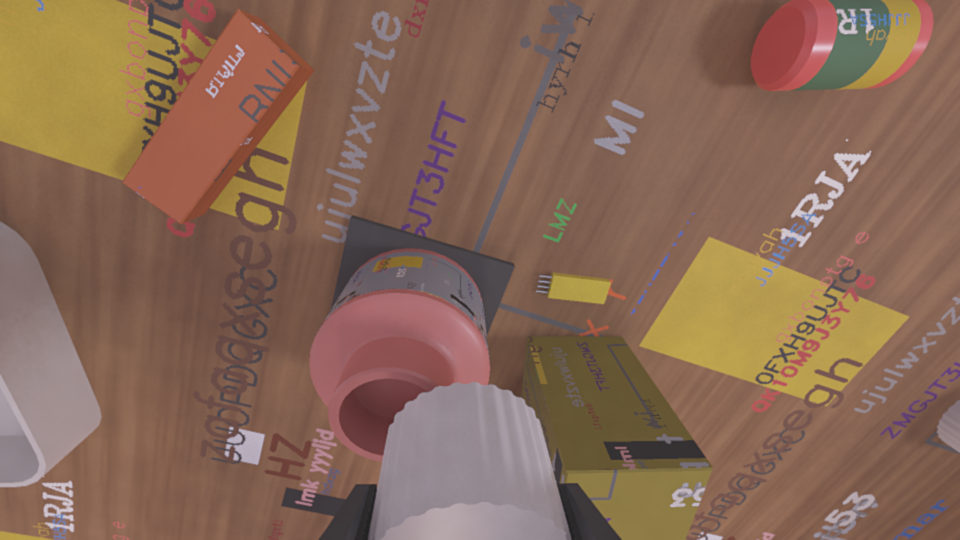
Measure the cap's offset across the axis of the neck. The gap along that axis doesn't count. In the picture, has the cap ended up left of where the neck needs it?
No

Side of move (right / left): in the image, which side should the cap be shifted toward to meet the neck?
Left

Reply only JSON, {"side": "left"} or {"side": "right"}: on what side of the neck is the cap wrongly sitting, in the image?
{"side": "right"}
